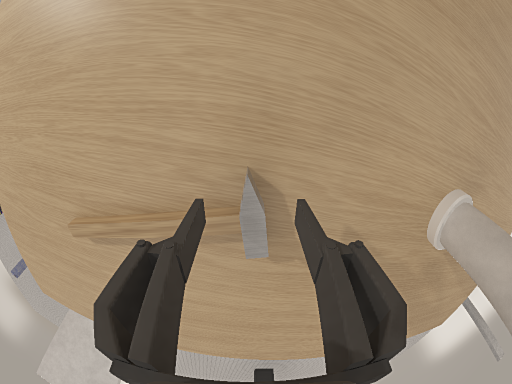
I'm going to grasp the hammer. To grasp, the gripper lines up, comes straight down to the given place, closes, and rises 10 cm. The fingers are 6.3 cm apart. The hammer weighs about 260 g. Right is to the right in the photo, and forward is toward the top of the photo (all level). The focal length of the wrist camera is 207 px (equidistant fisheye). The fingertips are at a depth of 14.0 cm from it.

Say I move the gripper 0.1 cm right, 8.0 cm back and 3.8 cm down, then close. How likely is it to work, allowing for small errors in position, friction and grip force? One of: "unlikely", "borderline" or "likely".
unlikely

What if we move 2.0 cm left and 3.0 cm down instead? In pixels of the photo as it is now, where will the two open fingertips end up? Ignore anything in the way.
(189, 192) and (264, 193)

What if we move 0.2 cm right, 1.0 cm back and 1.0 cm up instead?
(205, 231) and (299, 232)
